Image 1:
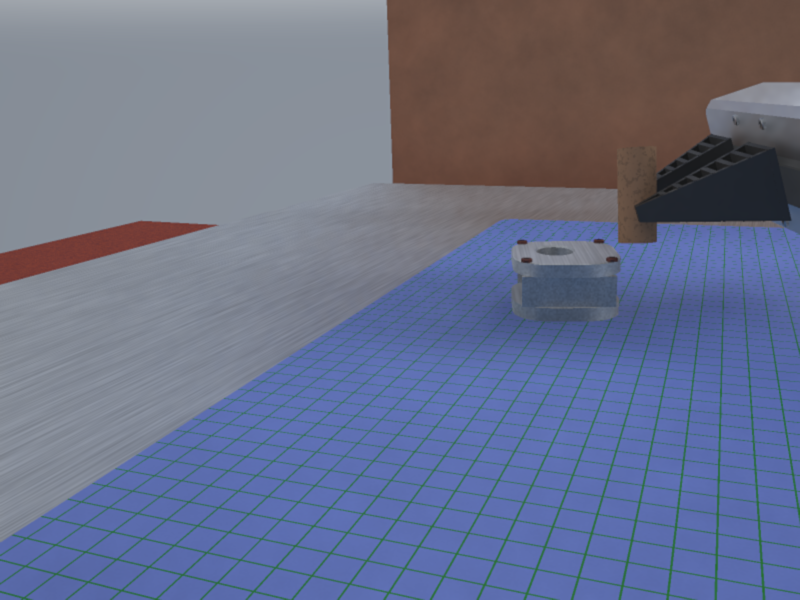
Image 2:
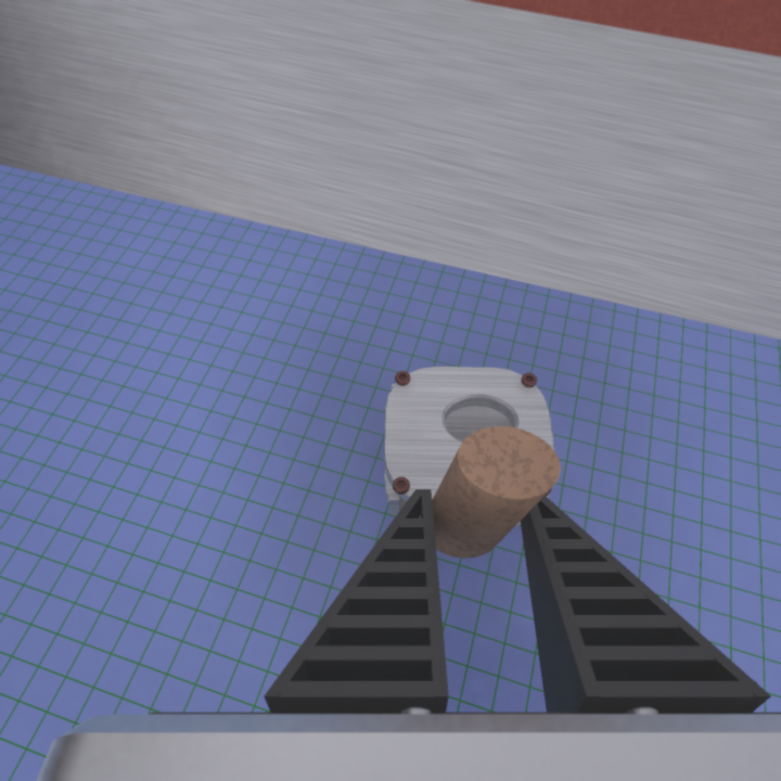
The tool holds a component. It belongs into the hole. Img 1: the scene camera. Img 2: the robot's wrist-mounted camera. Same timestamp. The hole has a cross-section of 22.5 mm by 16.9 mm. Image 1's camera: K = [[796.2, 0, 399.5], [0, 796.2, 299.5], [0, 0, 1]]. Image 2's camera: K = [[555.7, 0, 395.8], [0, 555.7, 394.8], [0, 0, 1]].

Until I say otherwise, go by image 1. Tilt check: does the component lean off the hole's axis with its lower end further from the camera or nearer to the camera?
nearer
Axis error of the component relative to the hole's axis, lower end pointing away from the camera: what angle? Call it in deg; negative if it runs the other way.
-7.6
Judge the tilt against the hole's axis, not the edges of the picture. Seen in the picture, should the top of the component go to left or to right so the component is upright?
right
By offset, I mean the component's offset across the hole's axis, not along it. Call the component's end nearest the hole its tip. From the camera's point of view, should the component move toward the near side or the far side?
Toward the far side.
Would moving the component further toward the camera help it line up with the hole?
No
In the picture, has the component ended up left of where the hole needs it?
No
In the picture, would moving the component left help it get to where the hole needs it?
Yes
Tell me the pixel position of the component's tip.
[637, 242]
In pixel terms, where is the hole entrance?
[554, 250]
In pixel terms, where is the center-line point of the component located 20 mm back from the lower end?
[636, 197]
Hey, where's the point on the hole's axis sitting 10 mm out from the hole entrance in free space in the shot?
[555, 229]
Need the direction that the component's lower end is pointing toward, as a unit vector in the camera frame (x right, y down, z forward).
[0.05, 0.99, 0.12]
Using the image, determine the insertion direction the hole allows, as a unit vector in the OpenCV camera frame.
[0.03, 0.96, 0.26]
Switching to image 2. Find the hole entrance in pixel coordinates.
[480, 419]
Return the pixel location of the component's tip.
[461, 527]
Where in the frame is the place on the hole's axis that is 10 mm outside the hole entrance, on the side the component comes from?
[484, 403]
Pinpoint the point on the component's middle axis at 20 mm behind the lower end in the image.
[481, 500]
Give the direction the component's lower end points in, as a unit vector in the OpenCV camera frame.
[-0.14, 0.53, 0.84]
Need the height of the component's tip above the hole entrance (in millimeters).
5
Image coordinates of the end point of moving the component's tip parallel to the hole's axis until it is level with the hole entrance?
[459, 533]
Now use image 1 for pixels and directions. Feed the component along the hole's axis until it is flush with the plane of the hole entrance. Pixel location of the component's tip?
[636, 252]
